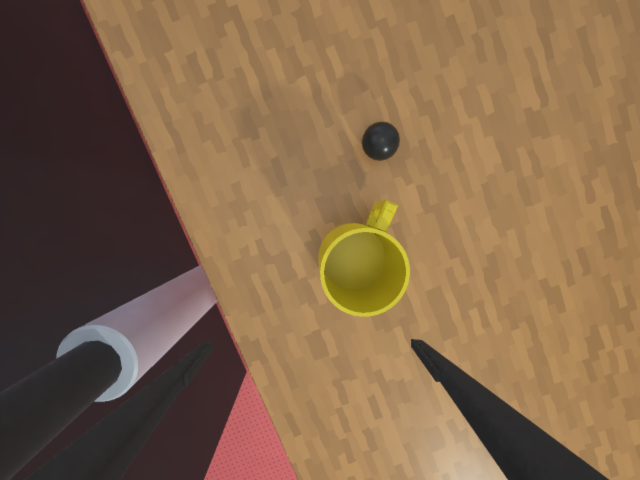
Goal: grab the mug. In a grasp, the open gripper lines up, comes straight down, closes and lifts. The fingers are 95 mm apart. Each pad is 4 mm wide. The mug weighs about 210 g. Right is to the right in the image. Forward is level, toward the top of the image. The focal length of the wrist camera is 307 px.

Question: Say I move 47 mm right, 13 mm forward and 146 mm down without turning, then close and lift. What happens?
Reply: It's held firmly, and lifts cleanly.

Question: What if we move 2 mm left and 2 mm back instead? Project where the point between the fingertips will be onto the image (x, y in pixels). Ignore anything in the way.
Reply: [307, 348]

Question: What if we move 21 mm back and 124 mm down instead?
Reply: [312, 304]

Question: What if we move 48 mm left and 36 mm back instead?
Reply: [215, 416]

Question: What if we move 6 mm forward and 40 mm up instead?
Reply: [313, 378]

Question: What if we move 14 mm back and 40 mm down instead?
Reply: [312, 337]

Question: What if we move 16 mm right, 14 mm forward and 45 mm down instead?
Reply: [338, 290]

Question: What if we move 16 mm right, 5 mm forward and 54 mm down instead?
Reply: [337, 300]

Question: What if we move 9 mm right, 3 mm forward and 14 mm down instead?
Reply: [329, 325]
